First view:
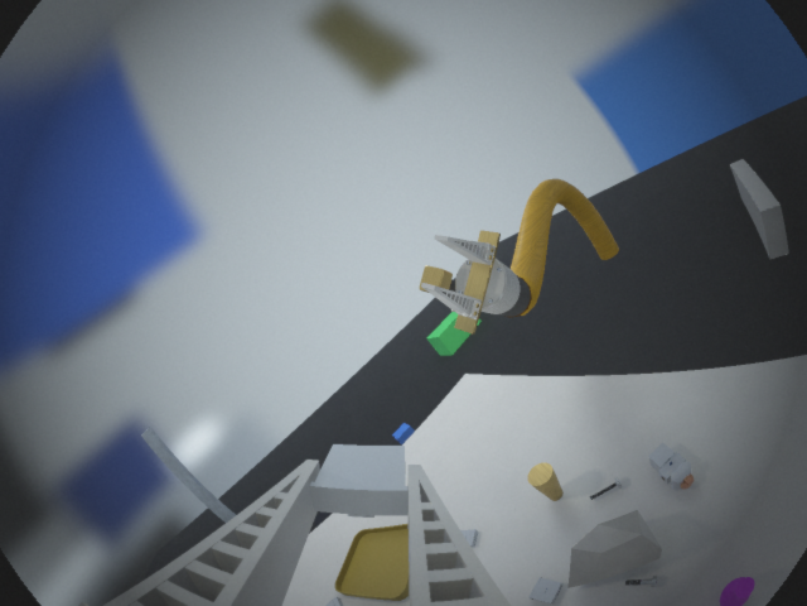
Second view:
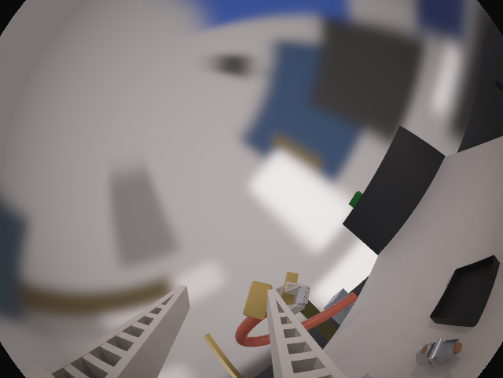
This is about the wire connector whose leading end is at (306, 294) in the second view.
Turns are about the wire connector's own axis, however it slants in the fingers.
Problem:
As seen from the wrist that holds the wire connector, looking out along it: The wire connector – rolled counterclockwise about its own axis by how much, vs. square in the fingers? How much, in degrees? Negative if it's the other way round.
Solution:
1
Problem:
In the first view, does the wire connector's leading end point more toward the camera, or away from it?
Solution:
Away
